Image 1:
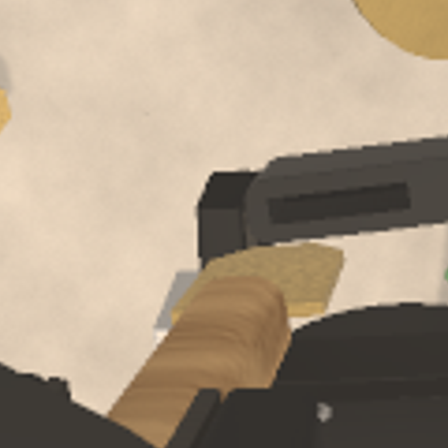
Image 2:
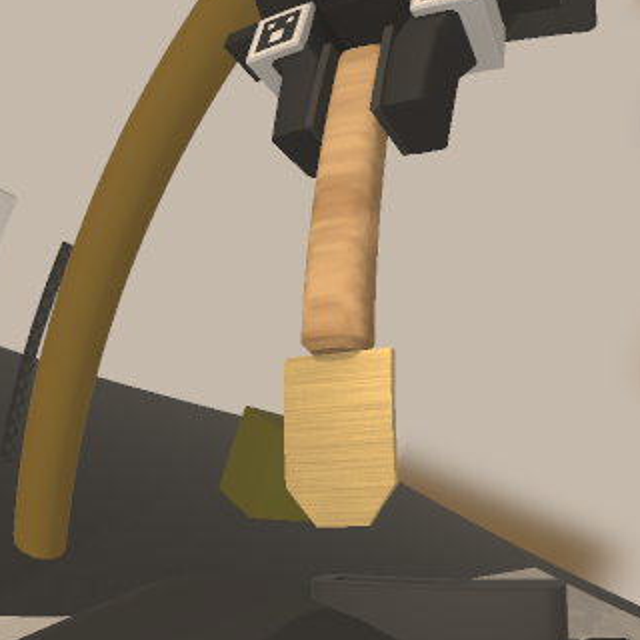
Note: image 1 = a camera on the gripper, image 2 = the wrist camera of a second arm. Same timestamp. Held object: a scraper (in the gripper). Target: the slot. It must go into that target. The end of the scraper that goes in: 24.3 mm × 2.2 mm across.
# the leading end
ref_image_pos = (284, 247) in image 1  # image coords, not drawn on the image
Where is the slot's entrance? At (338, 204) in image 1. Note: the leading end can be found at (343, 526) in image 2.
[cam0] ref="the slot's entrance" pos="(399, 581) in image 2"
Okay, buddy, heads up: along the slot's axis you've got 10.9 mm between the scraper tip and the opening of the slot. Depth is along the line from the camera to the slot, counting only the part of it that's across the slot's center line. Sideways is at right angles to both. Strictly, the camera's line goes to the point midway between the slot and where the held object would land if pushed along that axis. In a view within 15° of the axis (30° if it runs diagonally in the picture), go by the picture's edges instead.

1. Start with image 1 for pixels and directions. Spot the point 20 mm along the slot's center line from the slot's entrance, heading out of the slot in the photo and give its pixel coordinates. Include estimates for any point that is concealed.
(329, 228)
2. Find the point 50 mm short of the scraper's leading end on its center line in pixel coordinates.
(222, 355)
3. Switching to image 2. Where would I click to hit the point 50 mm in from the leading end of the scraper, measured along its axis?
(340, 279)
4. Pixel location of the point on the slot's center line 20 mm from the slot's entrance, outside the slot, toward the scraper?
(397, 481)
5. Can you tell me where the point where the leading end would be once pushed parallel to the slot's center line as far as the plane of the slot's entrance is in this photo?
(345, 581)
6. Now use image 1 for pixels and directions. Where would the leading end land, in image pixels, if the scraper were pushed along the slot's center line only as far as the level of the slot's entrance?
(292, 233)
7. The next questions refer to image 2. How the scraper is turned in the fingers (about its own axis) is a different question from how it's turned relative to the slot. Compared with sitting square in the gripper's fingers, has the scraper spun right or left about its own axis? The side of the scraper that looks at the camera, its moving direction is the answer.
right
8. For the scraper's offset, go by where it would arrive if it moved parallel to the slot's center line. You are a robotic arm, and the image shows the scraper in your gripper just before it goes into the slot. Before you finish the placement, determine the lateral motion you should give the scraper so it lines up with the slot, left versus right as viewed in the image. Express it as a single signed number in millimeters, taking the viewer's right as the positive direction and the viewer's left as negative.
+11.0 mm
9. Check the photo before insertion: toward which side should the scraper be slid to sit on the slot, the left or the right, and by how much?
The right, 11.0 mm
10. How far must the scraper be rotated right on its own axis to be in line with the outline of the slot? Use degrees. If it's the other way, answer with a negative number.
0
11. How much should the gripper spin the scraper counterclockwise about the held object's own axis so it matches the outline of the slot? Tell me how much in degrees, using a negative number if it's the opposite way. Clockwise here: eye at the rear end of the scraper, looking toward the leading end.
0
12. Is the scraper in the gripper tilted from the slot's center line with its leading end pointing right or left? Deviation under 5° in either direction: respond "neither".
neither
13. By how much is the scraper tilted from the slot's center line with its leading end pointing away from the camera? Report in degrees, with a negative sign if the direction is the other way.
1
